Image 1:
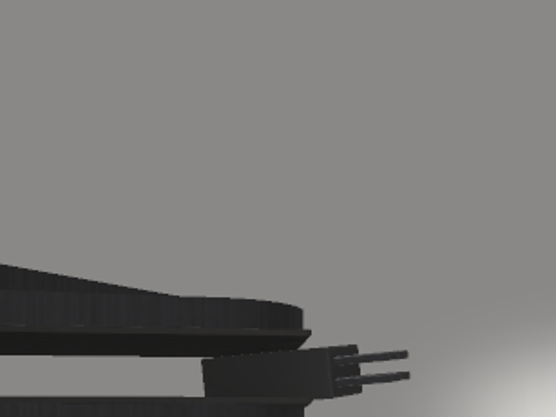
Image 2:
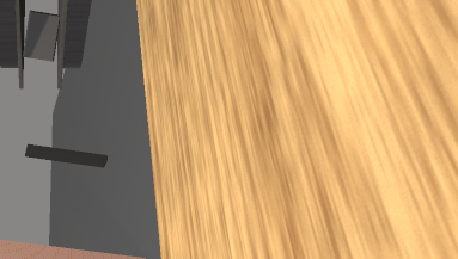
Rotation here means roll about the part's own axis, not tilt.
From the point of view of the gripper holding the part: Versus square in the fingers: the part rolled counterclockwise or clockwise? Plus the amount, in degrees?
8 degrees clockwise
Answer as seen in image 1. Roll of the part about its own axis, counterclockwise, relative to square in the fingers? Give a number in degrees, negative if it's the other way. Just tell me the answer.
+8
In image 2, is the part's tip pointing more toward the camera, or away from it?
away
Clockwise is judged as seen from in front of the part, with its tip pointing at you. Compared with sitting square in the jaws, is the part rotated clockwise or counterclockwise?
counterclockwise
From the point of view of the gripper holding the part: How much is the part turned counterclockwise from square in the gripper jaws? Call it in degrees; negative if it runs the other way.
-8
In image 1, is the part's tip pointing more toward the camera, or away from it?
toward
